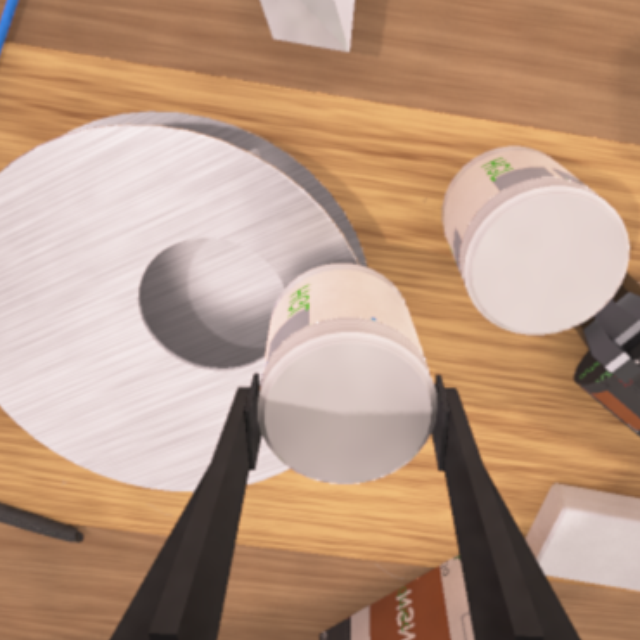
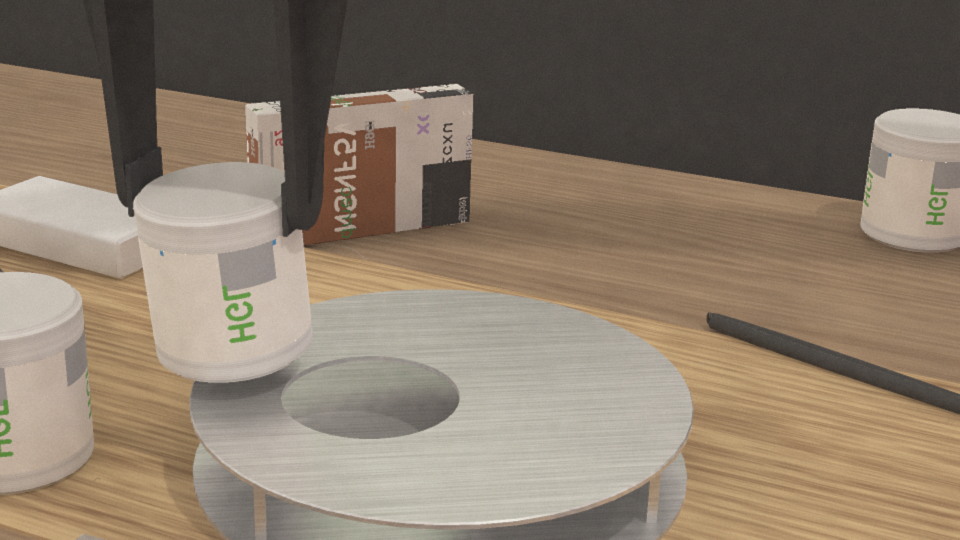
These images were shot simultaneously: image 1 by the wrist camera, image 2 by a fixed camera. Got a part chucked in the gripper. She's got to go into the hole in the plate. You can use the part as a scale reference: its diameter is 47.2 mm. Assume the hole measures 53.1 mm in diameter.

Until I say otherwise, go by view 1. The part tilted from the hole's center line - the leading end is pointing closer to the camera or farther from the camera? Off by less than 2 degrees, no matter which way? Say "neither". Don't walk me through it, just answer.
Farther
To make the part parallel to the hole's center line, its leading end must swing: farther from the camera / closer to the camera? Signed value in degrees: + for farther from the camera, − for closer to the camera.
-4
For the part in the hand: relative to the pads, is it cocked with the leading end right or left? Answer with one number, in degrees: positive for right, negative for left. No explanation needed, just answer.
-3
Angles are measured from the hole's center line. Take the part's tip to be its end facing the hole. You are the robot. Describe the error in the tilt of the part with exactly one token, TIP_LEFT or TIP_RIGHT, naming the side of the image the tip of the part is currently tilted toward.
TIP_LEFT
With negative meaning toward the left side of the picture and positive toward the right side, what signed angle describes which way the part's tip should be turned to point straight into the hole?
+3°
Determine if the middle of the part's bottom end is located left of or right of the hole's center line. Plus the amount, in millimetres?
43.9 mm right
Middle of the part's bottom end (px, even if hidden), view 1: x=340, y=325
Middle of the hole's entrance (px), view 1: x=213, y=307
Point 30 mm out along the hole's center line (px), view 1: x=192, y=354
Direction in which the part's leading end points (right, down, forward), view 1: [-0.05, -0.37, 0.93]
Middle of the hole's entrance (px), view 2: x=371, y=395
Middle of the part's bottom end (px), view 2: x=236, y=347
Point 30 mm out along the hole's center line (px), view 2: x=371, y=303
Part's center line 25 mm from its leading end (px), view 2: x=226, y=273
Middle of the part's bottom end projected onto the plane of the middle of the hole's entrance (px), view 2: x=236, y=369
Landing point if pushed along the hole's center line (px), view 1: x=340, y=315
